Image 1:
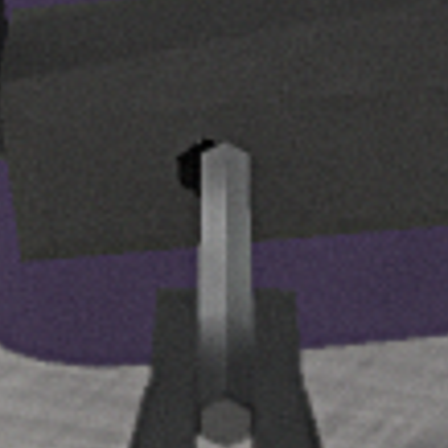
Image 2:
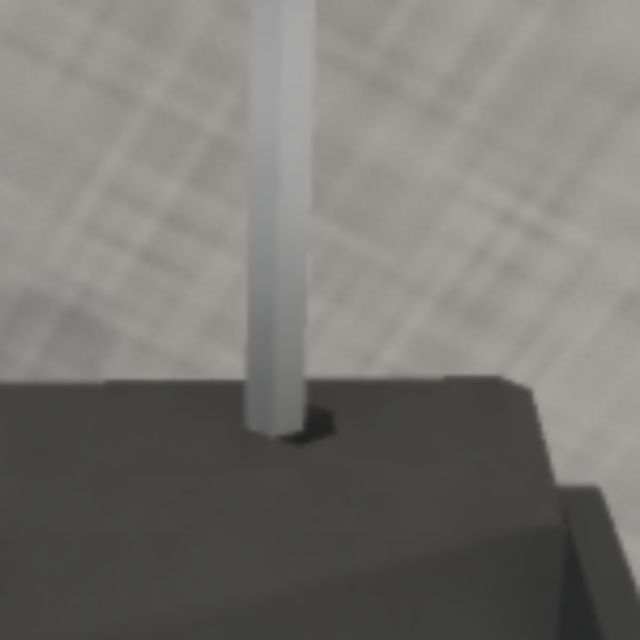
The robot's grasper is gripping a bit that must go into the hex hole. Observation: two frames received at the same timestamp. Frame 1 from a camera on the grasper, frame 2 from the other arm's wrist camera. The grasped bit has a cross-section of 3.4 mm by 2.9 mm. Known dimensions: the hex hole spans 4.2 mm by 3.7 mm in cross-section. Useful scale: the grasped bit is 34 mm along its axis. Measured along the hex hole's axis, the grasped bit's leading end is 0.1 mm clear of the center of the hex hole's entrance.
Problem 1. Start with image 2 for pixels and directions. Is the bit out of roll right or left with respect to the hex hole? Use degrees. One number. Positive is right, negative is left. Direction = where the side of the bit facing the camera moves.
-5.9
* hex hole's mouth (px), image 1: (207, 169)
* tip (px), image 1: (225, 165)
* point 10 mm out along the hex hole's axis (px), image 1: (206, 235)
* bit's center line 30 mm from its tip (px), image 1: (225, 389)
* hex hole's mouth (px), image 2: (297, 421)
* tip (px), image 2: (275, 422)
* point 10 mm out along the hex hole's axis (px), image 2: (302, 248)
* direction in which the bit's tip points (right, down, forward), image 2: [0.00, 0.85, 0.53]
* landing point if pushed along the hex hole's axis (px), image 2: (275, 425)
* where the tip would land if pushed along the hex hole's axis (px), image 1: (225, 164)
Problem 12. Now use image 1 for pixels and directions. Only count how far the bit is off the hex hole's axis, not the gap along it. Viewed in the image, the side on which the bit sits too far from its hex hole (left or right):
Right
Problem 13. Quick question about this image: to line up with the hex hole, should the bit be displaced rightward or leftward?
It should be displaced leftward.
